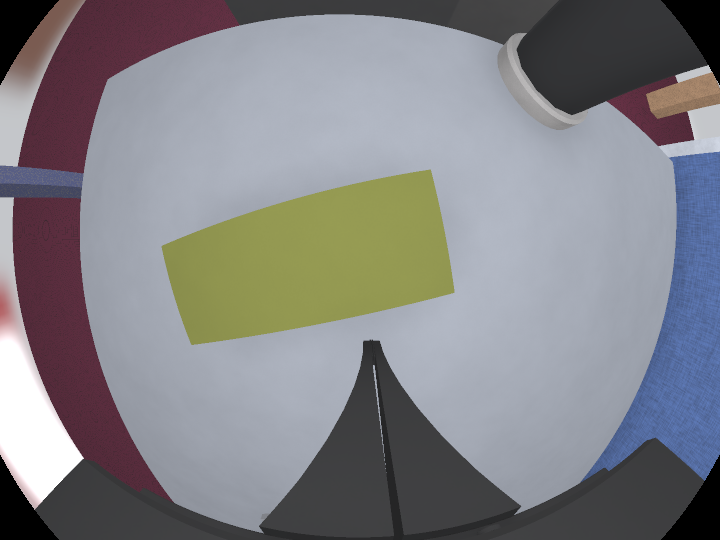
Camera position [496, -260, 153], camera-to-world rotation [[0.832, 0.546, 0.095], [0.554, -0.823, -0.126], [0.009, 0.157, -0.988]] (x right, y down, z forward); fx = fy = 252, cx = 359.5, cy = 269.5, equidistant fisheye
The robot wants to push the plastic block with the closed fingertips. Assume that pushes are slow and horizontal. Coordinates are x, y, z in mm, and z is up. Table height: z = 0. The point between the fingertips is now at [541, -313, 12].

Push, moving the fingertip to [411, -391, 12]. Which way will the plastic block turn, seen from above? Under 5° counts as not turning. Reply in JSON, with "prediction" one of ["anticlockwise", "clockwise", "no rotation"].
{"prediction": "no rotation"}

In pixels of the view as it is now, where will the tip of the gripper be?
[167, 322]
